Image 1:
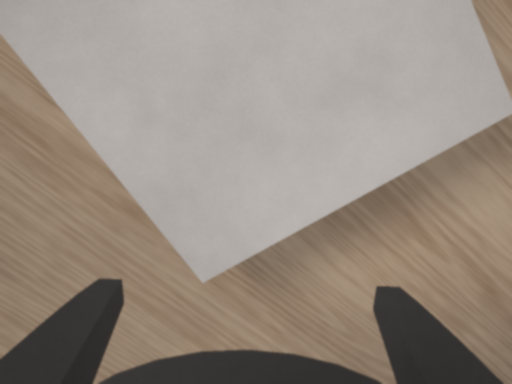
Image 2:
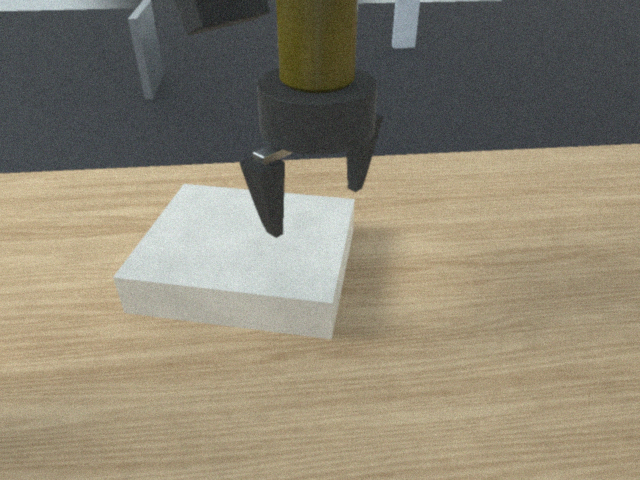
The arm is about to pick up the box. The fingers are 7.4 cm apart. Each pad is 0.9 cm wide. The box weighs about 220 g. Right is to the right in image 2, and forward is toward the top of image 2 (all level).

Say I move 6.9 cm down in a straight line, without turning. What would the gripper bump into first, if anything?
The box
